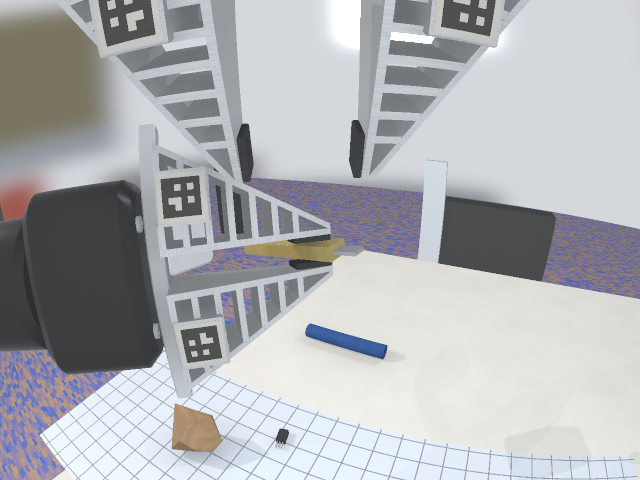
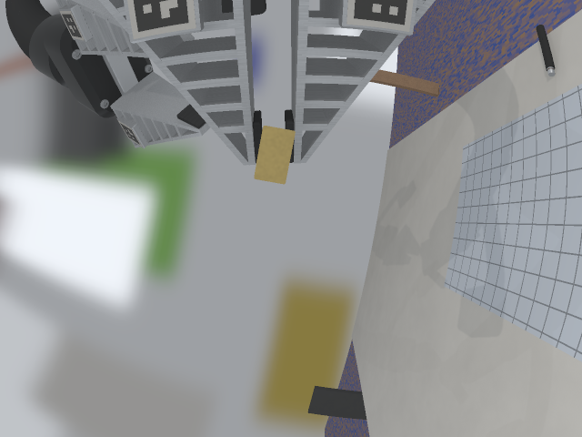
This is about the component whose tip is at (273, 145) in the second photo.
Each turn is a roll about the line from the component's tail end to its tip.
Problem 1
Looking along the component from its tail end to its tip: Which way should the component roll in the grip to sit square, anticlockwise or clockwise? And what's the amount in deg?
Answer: Anticlockwise, 12.2°
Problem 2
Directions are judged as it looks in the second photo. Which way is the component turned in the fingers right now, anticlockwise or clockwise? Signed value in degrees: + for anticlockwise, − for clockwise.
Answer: -12.2
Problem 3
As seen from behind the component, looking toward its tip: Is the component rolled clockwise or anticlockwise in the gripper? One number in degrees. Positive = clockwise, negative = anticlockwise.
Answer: 12.2
